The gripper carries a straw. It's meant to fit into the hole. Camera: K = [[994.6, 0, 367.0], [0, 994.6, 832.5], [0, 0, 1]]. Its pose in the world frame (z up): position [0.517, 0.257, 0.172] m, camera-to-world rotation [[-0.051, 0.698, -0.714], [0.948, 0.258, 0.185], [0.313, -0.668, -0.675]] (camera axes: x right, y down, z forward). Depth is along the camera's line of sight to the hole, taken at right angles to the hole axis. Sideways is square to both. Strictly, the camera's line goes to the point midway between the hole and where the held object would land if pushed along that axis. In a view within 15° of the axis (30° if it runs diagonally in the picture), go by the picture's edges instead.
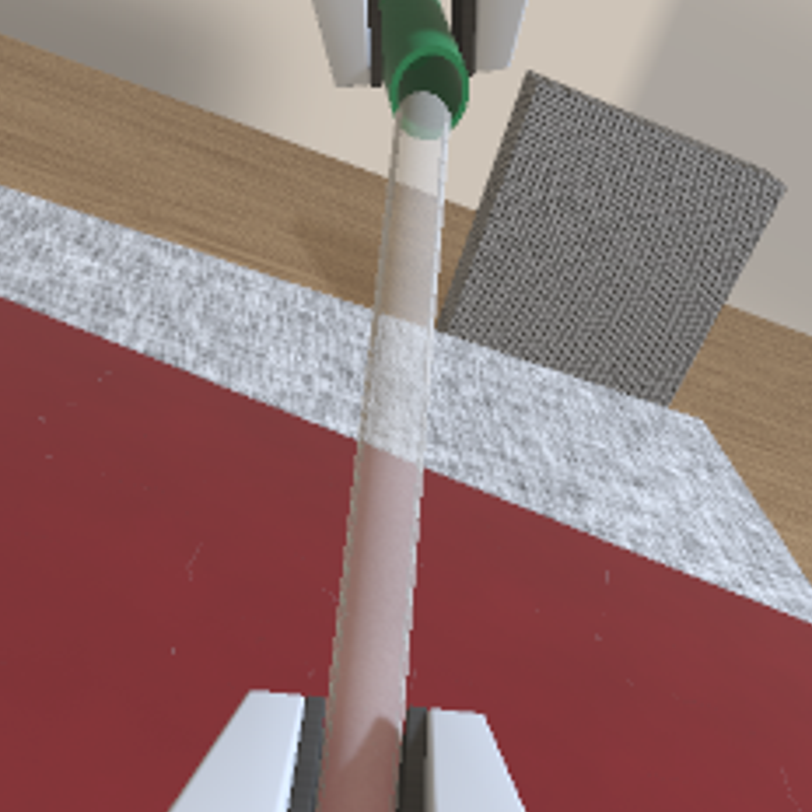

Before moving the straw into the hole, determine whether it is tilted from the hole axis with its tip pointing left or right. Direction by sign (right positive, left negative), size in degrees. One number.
13
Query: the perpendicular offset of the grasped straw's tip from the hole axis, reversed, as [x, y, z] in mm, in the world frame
[-0.1, 1.8, 1.8]
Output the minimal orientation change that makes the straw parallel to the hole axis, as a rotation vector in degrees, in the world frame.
[3, -13, 6]
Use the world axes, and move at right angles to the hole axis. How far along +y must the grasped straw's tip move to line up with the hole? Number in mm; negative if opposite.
1.8
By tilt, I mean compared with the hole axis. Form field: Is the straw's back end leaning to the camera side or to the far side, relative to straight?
The back end leans 6° to the far side.
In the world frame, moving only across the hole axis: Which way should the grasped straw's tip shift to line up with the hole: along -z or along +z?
+z
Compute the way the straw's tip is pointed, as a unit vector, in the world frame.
[-0.93, -0.08, 0.35]
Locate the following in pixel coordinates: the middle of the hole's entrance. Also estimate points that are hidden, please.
(429, 94)
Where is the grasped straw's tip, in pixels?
(422, 121)
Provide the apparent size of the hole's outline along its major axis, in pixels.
79
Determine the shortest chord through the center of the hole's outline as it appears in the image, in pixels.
65
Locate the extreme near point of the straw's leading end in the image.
(412, 93)
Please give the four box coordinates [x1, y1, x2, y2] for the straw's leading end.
[395, 91, 450, 150]
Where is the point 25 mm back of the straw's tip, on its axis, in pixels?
(413, 215)
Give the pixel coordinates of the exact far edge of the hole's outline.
(440, 129)
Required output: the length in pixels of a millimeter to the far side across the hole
6.3
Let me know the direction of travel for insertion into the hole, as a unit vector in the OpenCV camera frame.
[-0.09, -0.82, 0.57]
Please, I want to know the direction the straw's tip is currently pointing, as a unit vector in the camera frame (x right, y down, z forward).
[0.08, -0.91, 0.41]
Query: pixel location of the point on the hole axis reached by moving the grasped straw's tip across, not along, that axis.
(435, 113)
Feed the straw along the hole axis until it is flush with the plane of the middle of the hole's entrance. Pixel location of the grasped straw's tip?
(416, 102)
